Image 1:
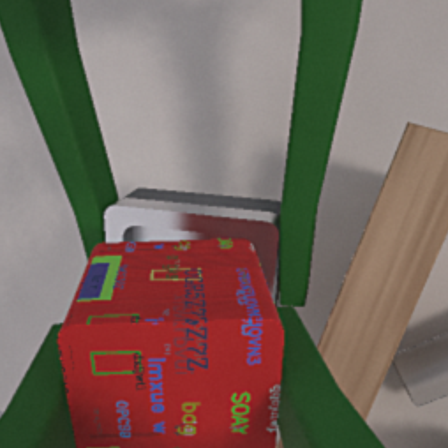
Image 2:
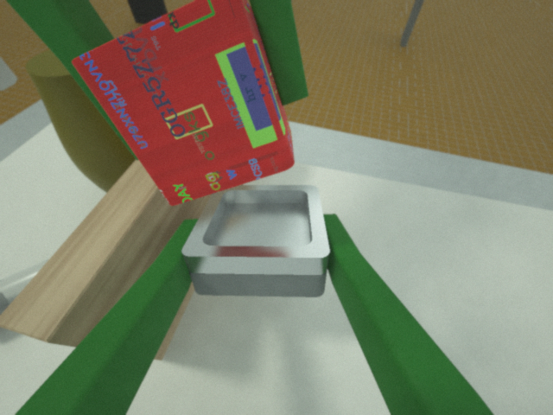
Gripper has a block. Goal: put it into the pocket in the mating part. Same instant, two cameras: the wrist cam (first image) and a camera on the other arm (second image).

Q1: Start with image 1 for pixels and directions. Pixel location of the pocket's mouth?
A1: [187, 294]
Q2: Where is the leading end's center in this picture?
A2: [175, 312]
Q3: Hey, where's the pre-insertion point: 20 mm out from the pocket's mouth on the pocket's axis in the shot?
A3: [167, 324]
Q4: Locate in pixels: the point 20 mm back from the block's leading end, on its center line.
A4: [175, 354]
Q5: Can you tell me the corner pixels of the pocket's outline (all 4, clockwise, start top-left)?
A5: [121, 223], [258, 239], [248, 361], [127, 340]
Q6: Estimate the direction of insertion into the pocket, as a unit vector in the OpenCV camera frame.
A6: [0.27, -0.44, 0.86]
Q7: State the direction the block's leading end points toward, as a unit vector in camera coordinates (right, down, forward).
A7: [-0.03, -0.47, 0.88]
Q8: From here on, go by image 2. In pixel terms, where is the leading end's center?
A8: [238, 162]
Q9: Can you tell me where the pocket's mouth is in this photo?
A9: [261, 213]
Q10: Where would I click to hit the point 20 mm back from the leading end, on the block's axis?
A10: [212, 106]
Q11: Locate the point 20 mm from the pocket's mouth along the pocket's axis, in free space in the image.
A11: [258, 173]
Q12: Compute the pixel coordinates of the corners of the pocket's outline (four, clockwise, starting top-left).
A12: [225, 190], [307, 190], [313, 246], [199, 245]
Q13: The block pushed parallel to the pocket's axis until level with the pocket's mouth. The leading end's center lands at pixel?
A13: [246, 226]
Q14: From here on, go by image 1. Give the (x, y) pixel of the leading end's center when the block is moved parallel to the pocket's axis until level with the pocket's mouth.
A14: [203, 269]
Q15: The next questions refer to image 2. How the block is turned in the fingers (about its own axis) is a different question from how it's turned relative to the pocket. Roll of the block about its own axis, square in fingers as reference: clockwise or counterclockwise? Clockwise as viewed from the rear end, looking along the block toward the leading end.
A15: clockwise
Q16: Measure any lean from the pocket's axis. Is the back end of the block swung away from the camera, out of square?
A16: Yes
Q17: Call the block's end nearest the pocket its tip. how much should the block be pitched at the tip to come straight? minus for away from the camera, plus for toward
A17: -4°
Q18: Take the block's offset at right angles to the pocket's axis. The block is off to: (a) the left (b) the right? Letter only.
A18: a
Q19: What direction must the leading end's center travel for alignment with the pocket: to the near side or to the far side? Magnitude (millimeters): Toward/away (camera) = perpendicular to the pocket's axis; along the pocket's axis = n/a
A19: far side, 8.6 mm
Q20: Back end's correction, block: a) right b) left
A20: a
